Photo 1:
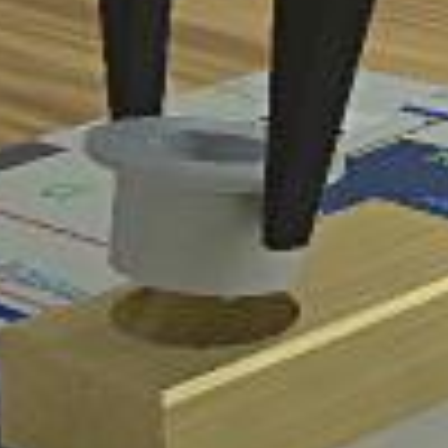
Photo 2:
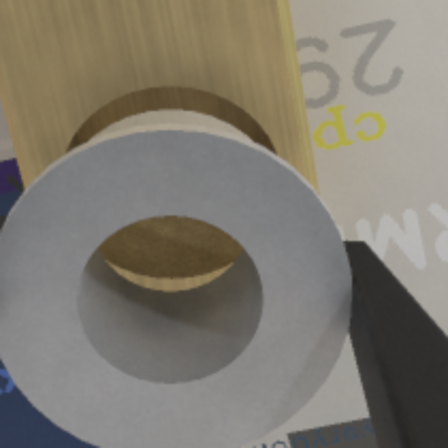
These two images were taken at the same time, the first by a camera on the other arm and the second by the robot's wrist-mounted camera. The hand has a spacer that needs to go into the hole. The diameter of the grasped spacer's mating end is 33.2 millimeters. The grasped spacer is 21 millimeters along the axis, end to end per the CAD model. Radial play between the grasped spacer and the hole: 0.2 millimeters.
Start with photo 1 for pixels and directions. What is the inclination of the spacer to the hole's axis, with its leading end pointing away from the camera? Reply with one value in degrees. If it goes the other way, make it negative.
-3
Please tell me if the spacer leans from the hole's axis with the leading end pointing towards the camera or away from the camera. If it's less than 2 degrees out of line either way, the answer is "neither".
Towards
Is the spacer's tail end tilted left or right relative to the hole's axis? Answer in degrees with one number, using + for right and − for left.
6
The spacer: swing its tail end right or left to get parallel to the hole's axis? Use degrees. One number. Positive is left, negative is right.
6
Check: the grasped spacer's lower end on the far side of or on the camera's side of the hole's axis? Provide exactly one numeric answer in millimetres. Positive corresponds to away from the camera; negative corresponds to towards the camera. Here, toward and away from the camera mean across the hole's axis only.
-0.1
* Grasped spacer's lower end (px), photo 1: (203, 266)
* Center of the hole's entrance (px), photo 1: (204, 311)
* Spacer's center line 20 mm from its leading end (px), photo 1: (214, 154)
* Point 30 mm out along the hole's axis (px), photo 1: (201, 147)
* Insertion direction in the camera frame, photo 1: [0.03, 0.95, 0.32]
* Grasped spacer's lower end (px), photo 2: (170, 218)
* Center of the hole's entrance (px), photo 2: (171, 186)
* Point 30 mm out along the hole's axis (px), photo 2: (167, 320)
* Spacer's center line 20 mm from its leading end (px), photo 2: (170, 294)
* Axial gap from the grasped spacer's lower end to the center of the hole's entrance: 8.4 mm
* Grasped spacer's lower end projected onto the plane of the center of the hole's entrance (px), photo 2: (171, 186)
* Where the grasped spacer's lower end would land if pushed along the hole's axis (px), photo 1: (204, 311)
